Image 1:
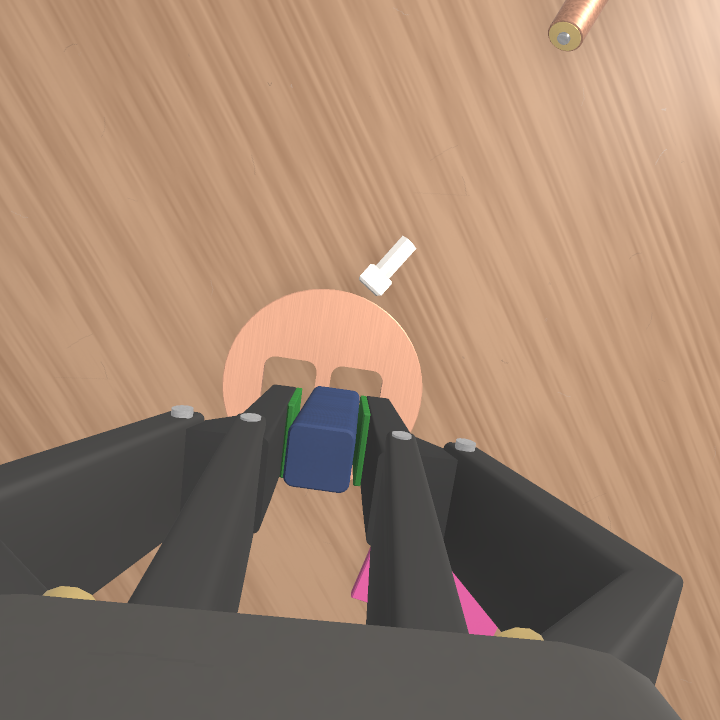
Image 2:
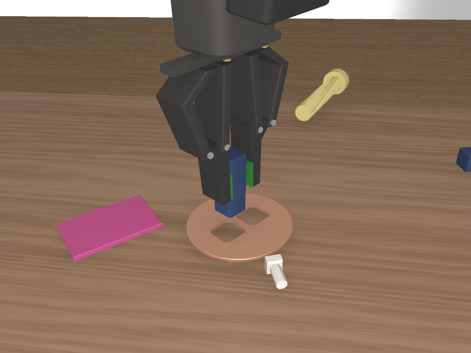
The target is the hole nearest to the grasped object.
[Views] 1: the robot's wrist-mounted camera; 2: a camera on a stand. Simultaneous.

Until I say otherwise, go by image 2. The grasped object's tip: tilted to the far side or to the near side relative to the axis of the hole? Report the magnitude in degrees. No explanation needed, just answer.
2.4 degrees to the near side

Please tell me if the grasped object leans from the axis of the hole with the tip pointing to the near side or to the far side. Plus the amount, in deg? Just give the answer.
2.4 degrees to the near side

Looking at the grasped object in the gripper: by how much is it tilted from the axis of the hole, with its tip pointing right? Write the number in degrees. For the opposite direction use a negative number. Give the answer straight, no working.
-2.6

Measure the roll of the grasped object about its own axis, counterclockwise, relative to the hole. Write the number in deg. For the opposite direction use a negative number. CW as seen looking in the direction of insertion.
1.3

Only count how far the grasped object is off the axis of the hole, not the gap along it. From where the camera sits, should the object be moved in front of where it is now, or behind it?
in front
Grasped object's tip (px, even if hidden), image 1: x=334, y=410
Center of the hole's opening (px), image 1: x=354, y=394
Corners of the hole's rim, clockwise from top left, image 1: x=332, y=364, x=384, y=372, x=375, y=422, x=324, y=415
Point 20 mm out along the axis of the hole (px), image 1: x=355, y=406
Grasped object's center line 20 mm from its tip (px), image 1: x=329, y=426
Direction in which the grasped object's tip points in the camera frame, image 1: [0.02, -0.14, 0.99]
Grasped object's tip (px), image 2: x=230, y=209
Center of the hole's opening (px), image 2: x=227, y=230
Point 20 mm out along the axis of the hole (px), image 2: x=226, y=210
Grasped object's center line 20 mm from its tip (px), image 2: x=230, y=188
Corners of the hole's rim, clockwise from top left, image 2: x=207, y=231, x=227, y=218, x=247, y=230, x=227, y=244
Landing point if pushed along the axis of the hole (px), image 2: x=230, y=224
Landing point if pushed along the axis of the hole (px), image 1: x=334, y=401

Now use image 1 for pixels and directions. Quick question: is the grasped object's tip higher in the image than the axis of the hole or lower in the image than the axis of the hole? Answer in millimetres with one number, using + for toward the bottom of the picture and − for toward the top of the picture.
3.3

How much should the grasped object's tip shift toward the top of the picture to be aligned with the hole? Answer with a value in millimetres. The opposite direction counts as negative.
3.3
